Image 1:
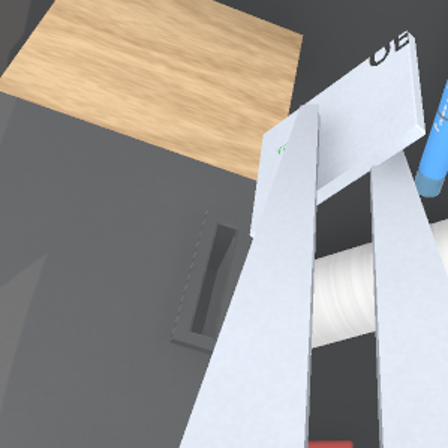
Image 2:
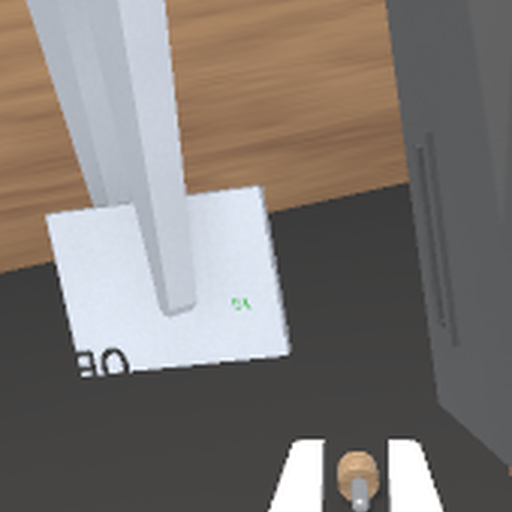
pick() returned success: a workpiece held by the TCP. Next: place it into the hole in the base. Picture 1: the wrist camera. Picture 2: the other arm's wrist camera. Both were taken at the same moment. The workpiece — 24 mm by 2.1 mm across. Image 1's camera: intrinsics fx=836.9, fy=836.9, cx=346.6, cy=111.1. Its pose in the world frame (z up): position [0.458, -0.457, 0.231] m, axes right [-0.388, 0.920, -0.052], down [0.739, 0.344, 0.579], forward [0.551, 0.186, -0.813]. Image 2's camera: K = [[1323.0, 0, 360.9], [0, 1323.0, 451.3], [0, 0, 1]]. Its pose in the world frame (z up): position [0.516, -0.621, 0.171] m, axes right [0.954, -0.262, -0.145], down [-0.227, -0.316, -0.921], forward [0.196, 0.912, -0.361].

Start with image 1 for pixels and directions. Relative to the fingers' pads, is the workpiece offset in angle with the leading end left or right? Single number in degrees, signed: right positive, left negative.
-48

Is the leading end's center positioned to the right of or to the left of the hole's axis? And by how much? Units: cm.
right, 0.02 cm

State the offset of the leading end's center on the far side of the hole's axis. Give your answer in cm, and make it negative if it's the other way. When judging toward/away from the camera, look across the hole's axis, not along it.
0.03

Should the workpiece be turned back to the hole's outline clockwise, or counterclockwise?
clockwise

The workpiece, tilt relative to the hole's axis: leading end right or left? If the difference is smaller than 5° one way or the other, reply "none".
left
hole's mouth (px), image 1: (216, 275)
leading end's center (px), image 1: (260, 185)
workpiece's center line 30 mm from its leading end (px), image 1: (405, 85)
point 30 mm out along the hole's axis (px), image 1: (274, 154)
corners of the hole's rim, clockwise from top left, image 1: (219, 222), (237, 228), (213, 336), (191, 330)
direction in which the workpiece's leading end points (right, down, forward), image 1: [-0.75, 0.53, 0.40]
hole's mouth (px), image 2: (429, 237)
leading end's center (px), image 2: (275, 271)
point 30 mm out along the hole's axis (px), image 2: (226, 280)
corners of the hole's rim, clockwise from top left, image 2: (413, 147), (421, 149), (444, 326), (436, 320)
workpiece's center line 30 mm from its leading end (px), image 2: (78, 294)
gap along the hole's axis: 2.29 cm
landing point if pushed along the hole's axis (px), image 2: (429, 239)
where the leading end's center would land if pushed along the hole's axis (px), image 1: (217, 275)
